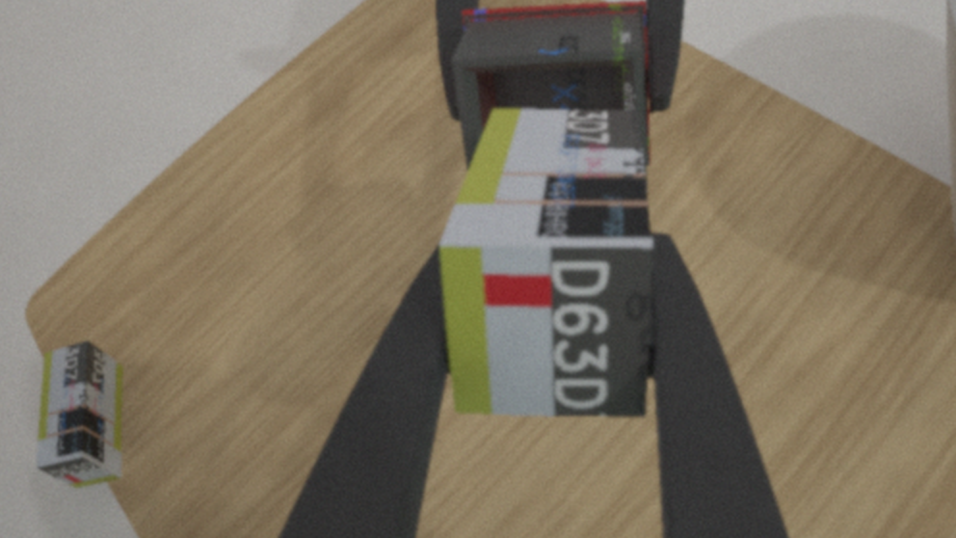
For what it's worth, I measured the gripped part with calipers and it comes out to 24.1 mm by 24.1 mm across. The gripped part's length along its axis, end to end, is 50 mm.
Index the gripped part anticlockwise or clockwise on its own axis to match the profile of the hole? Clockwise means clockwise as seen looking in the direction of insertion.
anticlockwise
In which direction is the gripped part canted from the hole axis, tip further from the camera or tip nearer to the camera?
further
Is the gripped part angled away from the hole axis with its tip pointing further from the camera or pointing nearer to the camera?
further
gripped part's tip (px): (565, 177)
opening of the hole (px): (553, 140)
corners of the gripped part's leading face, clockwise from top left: (492, 109), (637, 110), (634, 241), (498, 239)
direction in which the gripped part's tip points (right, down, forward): [0.00, -0.34, 0.94]
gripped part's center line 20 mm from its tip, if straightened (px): (560, 241)
